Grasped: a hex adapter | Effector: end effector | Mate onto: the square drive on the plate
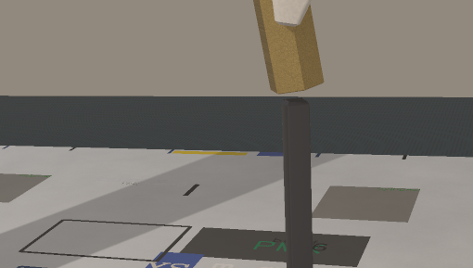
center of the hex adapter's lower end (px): (297, 86)
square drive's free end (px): (295, 99)
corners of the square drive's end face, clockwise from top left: (283, 98), (301, 97), (307, 100), (288, 102)
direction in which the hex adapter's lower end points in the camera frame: [0.22, 0.94, 0.27]
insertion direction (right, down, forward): [0.07, 0.95, 0.29]
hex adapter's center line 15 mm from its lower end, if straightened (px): (295, 31)
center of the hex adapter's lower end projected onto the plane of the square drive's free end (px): (297, 100)
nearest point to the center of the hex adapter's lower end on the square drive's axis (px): (294, 86)

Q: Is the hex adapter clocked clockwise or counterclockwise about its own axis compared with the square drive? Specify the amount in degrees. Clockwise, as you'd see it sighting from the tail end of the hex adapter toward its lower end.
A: 0°

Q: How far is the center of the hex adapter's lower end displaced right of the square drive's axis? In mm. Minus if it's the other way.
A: 0.6
